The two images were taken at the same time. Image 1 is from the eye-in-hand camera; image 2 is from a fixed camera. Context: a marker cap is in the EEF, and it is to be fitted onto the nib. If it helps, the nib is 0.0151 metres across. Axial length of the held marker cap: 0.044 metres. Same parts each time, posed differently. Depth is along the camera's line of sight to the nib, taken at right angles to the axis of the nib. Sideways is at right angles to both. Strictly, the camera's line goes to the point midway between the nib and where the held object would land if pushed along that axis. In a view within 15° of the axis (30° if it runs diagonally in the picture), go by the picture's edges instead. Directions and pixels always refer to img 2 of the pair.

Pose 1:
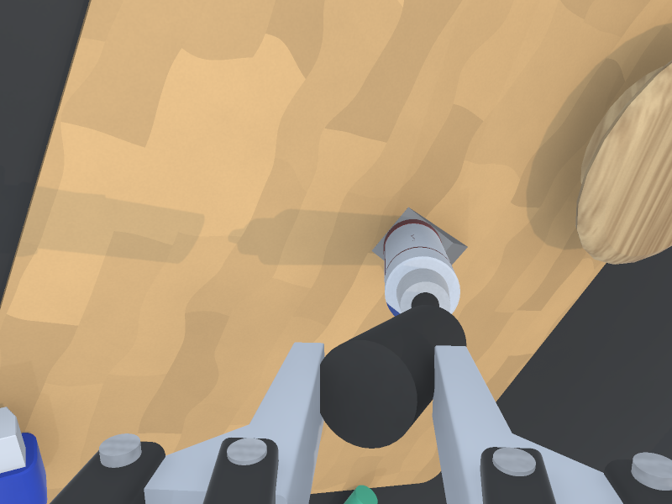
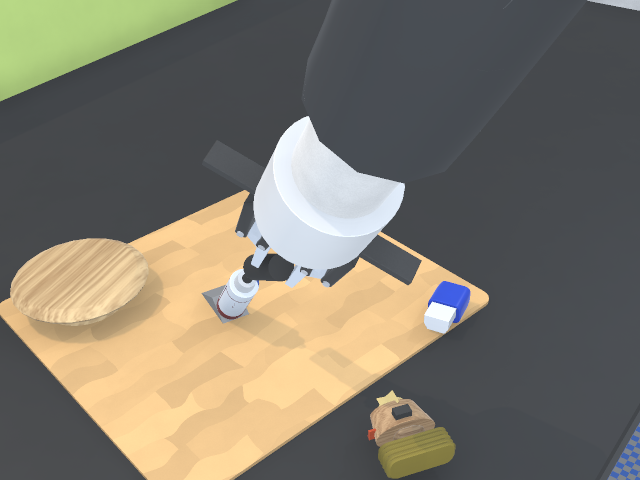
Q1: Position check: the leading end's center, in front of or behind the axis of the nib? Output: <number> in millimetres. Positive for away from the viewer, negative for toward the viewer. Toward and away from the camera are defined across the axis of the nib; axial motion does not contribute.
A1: 1.7
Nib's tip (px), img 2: (249, 275)
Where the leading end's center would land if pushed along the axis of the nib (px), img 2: (251, 273)

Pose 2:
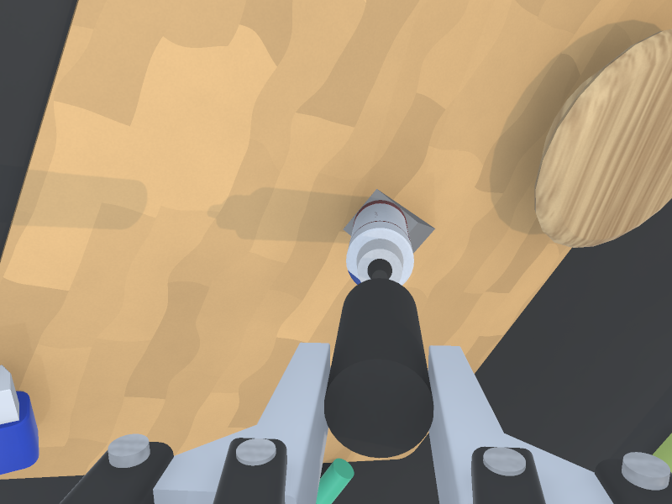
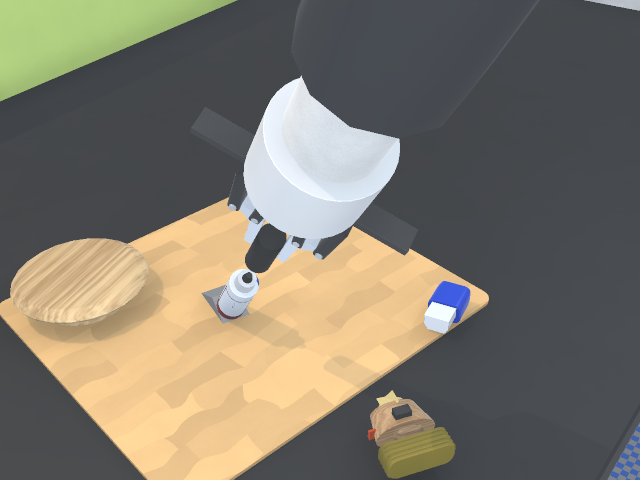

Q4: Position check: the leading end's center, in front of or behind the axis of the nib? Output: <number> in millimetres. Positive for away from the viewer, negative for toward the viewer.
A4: 0.0
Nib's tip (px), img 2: (249, 275)
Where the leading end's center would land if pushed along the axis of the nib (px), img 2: (249, 275)
